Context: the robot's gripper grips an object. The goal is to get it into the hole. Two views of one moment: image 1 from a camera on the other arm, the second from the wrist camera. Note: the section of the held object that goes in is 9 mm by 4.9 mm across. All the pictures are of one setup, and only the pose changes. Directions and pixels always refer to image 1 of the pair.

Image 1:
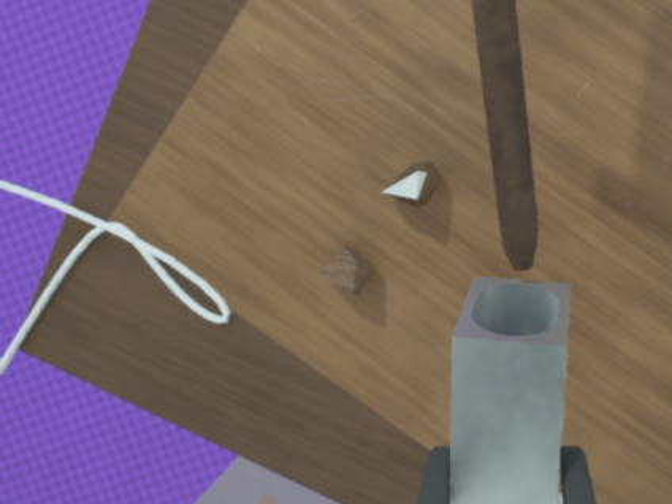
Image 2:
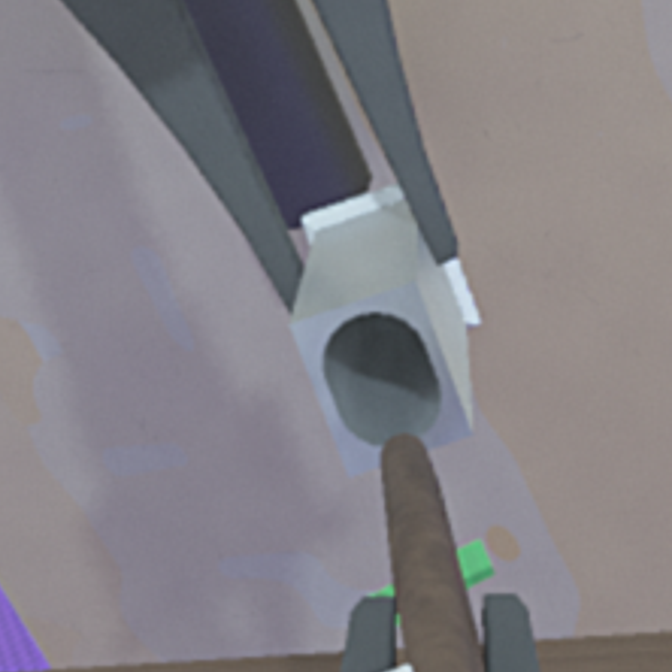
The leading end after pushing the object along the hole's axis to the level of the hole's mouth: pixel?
[522, 280]

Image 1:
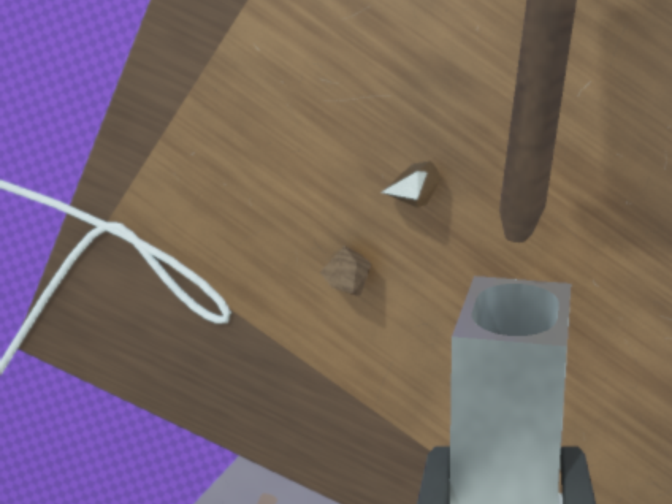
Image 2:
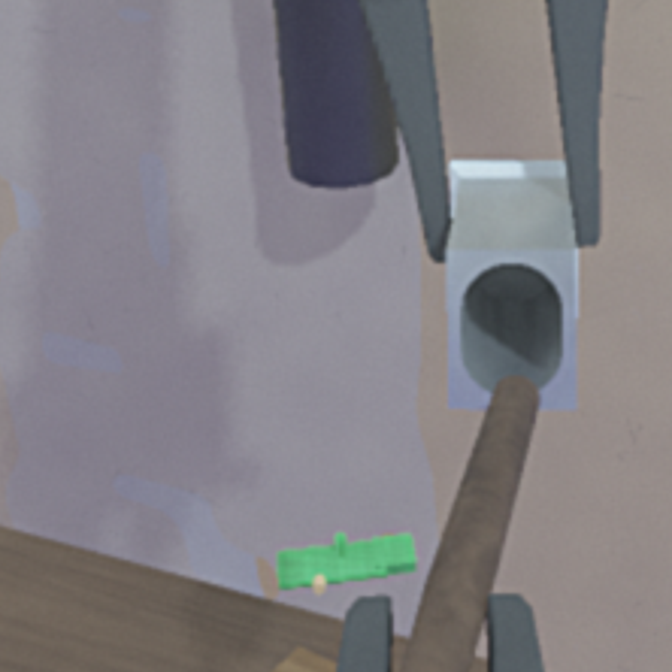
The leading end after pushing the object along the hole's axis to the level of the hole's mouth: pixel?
[516, 291]

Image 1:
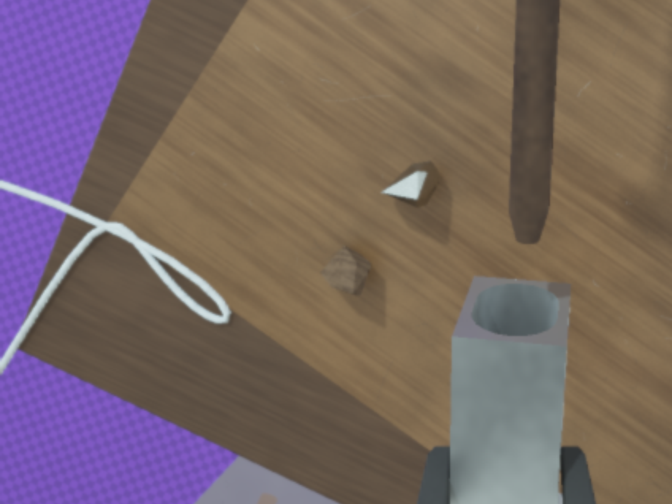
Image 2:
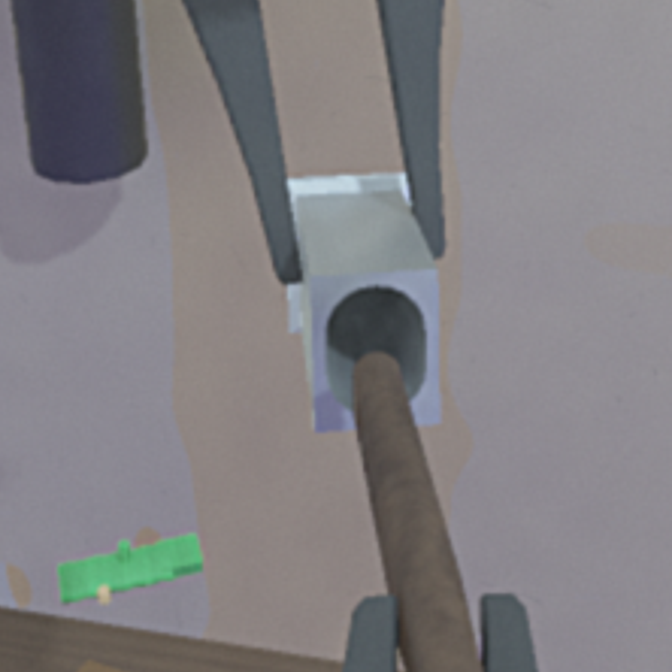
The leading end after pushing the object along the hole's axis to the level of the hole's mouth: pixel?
[525, 311]

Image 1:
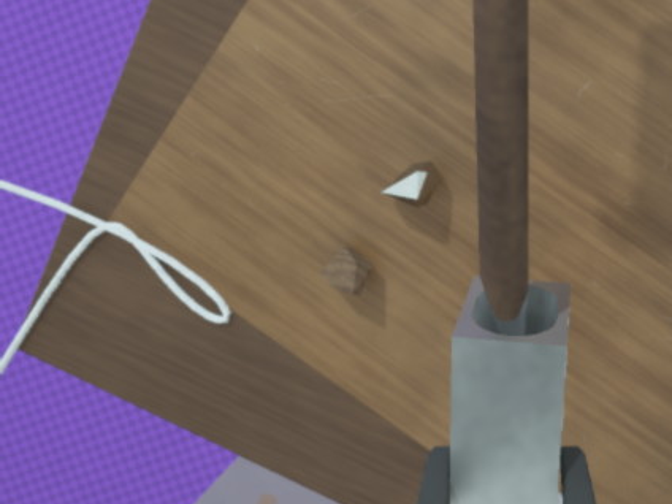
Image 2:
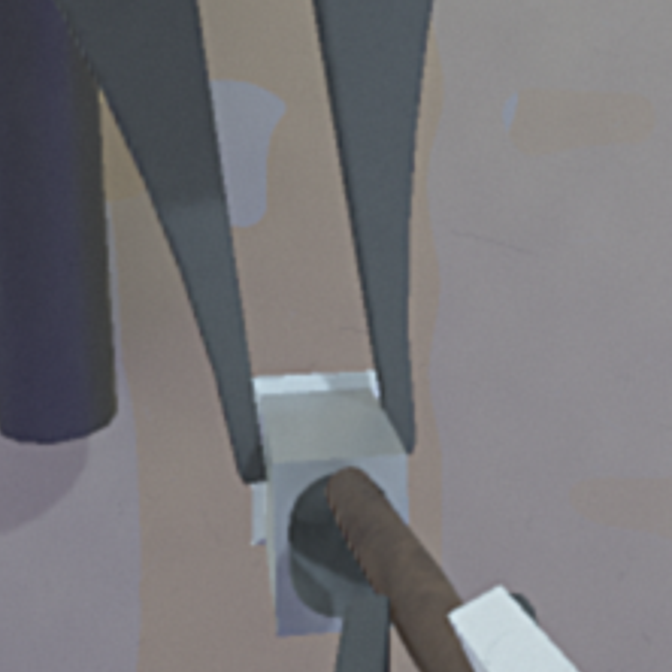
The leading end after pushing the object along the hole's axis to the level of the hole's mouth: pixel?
[503, 325]

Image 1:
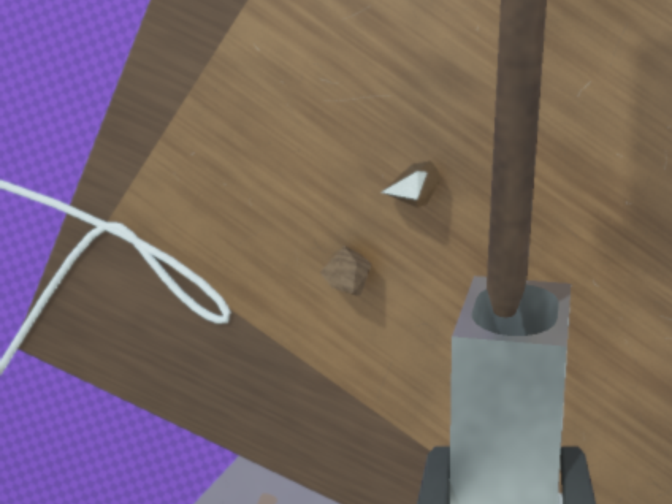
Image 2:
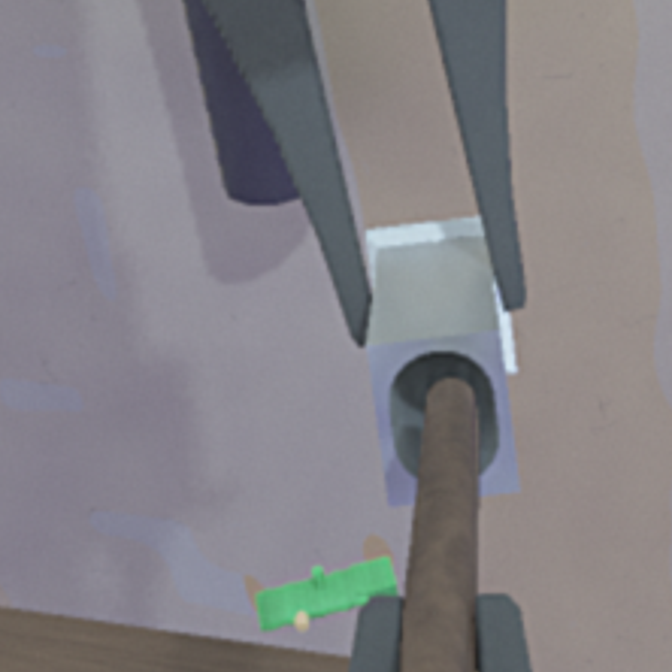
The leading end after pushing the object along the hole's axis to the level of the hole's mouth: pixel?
[505, 312]

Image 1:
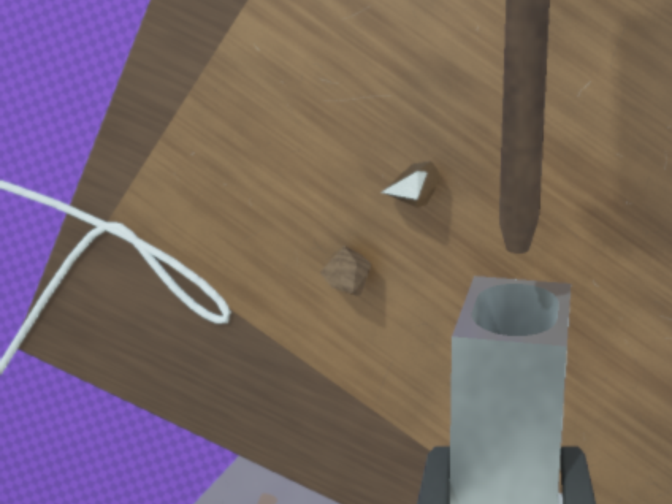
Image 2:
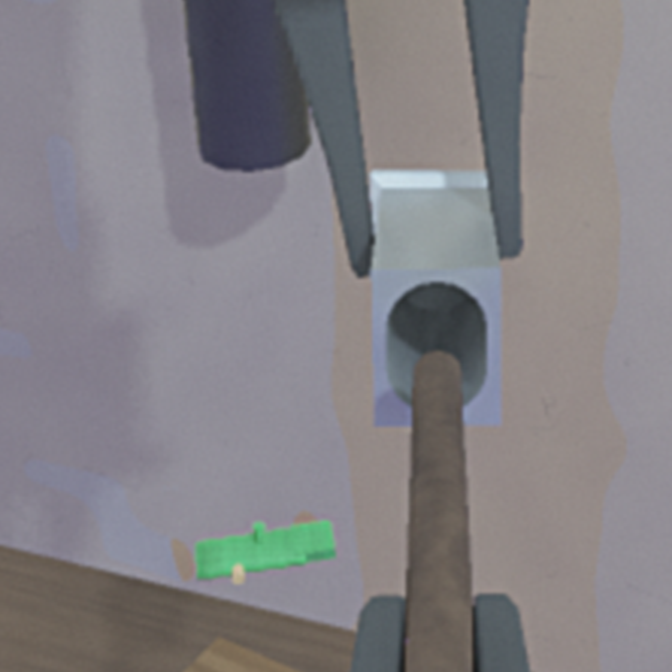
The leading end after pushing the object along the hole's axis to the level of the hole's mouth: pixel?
[516, 308]
